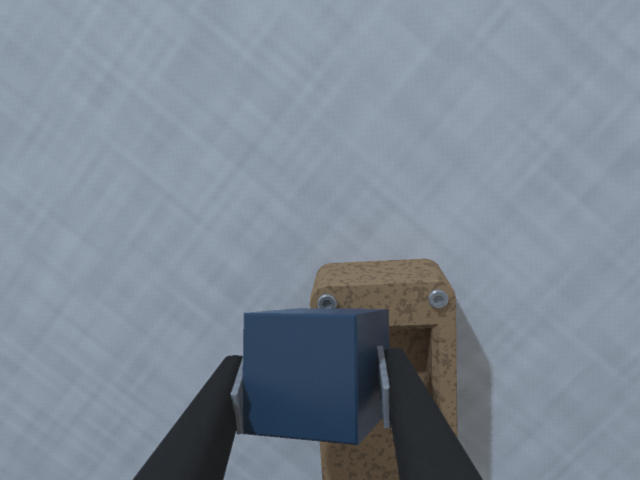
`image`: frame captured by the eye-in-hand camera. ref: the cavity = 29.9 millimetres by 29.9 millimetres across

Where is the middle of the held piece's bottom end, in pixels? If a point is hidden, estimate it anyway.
[342, 356]

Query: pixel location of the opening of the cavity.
[384, 377]

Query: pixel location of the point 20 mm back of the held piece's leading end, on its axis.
[320, 366]

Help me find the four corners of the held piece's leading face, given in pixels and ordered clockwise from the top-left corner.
[300, 310], [387, 310], [388, 406], [300, 400]

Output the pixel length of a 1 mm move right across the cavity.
3.2

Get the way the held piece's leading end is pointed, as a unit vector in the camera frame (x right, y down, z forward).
[0.32, 0.10, 0.94]

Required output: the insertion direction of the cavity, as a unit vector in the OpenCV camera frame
[0.06, -0.21, 0.98]

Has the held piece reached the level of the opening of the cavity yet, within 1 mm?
no

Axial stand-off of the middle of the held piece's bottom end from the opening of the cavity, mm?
13.2 mm

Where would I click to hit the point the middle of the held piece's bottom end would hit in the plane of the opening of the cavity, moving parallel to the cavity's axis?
[343, 338]

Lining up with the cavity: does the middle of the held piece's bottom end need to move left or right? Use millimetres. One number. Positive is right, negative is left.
12.2

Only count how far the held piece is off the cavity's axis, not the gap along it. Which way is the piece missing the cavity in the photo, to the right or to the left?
It's missing it to the left.

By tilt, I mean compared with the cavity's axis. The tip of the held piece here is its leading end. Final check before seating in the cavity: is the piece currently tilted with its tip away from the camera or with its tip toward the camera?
It is tilted with its tip 18° away from the camera.

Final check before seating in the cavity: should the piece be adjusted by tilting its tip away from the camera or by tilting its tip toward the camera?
It should be adjusted by tilting its tip 18° toward the camera.

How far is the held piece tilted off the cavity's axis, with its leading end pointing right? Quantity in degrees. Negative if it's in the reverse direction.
14

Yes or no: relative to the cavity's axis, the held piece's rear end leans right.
no

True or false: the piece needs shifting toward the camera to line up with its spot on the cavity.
False
